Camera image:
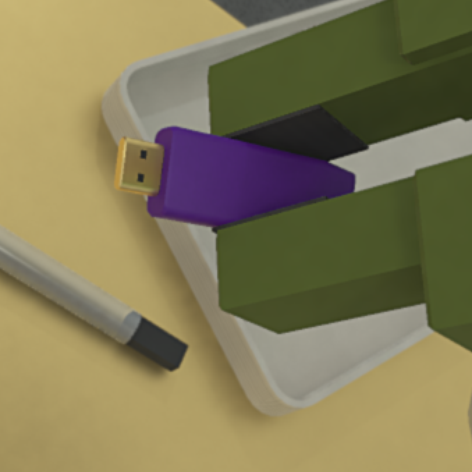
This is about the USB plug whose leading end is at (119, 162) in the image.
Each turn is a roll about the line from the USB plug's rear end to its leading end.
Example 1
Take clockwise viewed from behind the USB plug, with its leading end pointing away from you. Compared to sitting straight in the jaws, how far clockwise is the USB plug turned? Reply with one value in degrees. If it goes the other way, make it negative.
-19
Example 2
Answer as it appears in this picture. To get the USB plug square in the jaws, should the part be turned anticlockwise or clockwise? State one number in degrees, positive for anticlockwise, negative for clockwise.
19
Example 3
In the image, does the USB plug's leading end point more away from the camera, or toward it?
Toward
